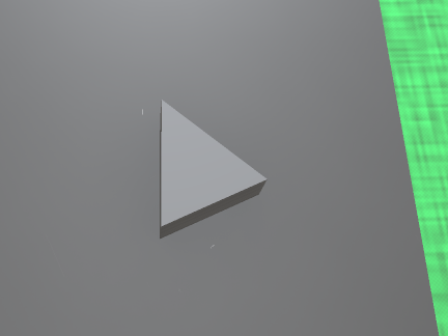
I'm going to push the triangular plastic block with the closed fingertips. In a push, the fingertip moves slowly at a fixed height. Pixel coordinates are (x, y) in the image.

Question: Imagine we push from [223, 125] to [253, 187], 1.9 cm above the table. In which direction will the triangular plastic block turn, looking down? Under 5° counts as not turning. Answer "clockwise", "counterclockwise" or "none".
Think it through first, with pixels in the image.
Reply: In the image, it goes mostly down.
The center of mass is at [194, 174]. Projected to the push's height, it's at [195, 169].
The push's line passes right of the center of mass.
Pushing down, right of the center of mass, turns it clockwise.
Answer: clockwise
